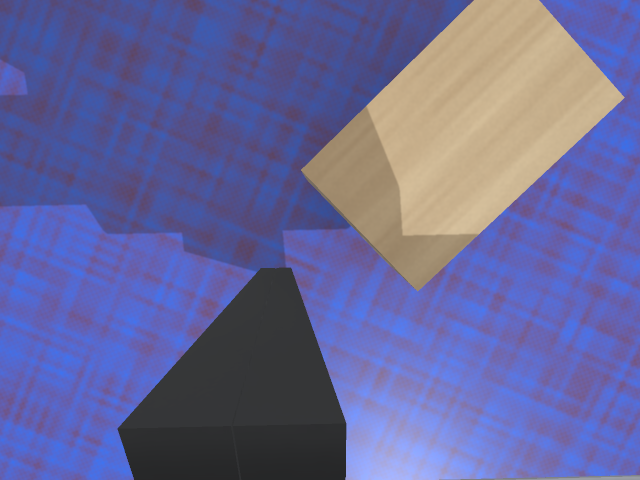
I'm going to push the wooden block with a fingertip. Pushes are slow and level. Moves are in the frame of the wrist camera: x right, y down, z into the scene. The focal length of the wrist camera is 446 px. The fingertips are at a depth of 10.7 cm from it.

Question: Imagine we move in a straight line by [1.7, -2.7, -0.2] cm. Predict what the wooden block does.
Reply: It slides, and turns clockwise by about 10° (seen from above).
